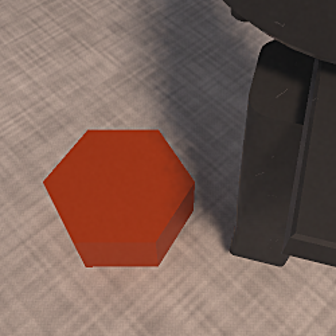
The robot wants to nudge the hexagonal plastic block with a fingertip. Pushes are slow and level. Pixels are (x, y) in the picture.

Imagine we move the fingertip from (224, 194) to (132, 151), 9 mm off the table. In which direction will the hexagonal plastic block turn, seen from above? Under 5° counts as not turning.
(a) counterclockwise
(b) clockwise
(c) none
a
